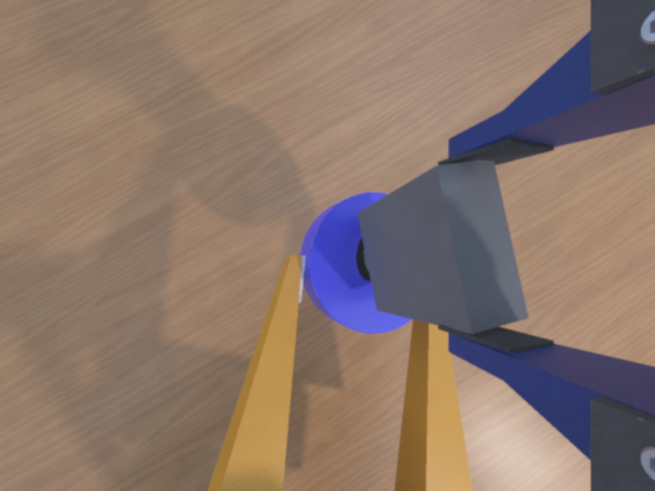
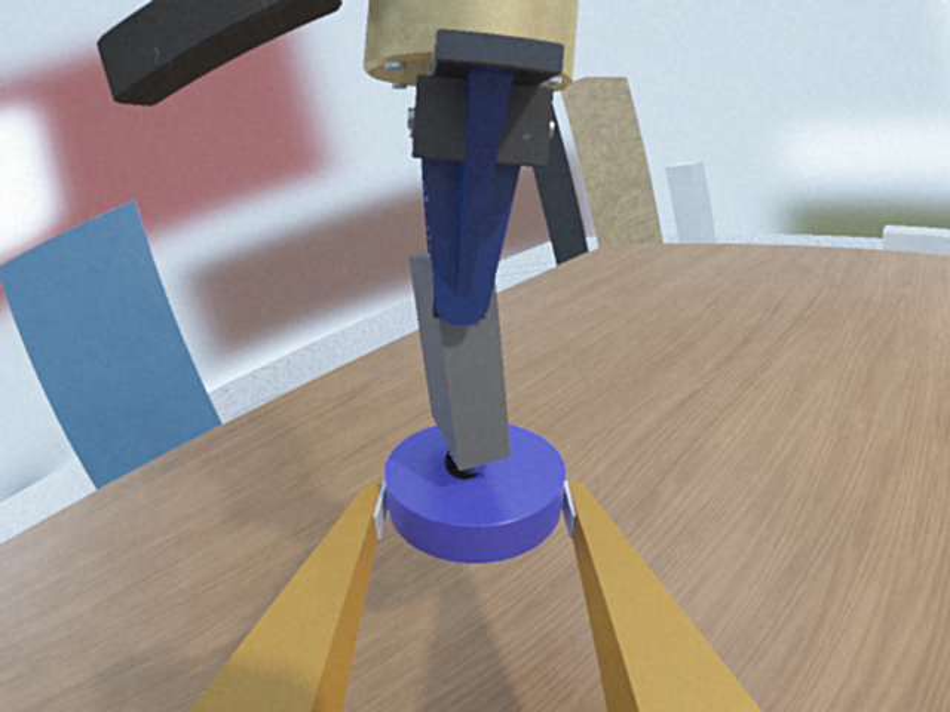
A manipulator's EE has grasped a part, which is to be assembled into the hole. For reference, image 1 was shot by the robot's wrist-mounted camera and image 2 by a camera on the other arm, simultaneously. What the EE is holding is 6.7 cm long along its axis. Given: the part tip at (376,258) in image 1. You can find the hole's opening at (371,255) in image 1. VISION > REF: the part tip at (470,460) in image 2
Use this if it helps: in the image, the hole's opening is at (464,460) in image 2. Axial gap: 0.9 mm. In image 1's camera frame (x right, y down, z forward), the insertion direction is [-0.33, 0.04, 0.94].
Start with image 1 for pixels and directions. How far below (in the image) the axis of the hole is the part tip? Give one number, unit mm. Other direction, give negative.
1.4

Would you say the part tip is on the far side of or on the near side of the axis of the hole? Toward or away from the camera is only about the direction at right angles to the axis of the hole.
Far side

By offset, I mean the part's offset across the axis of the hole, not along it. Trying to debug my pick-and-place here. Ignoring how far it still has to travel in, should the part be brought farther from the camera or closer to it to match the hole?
Closer

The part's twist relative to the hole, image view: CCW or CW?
CCW

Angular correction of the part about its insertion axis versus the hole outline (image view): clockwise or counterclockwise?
clockwise

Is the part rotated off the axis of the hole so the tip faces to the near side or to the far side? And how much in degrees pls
5° to the far side

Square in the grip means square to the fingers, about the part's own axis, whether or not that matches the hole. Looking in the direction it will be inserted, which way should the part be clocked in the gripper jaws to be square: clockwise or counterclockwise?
Clockwise

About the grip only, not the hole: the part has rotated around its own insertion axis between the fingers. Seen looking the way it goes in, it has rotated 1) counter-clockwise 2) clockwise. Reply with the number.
1

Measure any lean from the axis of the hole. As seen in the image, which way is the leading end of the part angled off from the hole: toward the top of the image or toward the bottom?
bottom
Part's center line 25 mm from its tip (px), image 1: (402,254)
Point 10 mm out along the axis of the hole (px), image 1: (382,255)
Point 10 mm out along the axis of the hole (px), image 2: (464,435)
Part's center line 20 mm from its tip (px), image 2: (463,407)
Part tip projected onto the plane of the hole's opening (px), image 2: (470,462)
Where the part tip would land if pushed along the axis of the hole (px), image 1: (375,258)
